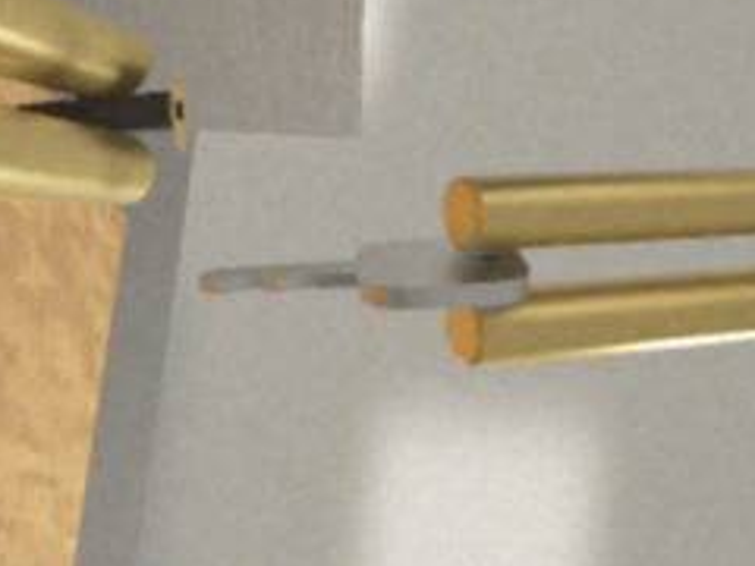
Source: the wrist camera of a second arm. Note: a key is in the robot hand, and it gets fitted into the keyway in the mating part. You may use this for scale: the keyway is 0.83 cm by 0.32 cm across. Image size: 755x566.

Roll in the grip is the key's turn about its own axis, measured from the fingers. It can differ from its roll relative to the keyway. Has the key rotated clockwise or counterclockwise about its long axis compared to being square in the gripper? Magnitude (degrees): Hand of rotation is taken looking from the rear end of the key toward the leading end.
Can't tell exactly from this view: somewhere between 0 deg and 32 deg counterclockwise. I'd look again from closer, or from another side.
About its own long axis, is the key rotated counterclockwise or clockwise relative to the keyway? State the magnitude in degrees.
Can't tell exactly from this view: probably between 9 deg clockwise and 23 deg counterclockwise. A closer look or another angle would help.
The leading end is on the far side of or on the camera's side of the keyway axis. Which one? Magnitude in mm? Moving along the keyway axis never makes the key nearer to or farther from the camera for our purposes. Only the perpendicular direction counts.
Unclear from this view: somewhere between 7.0 mm to the camera's side and 4.0 mm to the far side. A closer look or another angle would help.
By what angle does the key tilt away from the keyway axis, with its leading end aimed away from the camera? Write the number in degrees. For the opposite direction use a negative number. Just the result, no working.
-1
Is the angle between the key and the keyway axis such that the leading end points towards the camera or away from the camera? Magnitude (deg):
1 deg towards
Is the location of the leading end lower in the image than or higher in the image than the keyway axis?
lower
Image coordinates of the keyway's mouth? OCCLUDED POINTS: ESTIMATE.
(179, 110)
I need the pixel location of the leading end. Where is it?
(199, 282)
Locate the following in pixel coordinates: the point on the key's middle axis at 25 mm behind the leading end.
(356, 274)
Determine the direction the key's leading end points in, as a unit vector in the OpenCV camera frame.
[-0.98, 0.05, 0.21]
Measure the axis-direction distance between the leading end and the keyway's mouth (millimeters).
2.5
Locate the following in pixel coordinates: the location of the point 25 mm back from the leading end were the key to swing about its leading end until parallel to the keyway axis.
(356, 277)
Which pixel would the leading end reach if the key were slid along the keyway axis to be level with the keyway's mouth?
(184, 282)
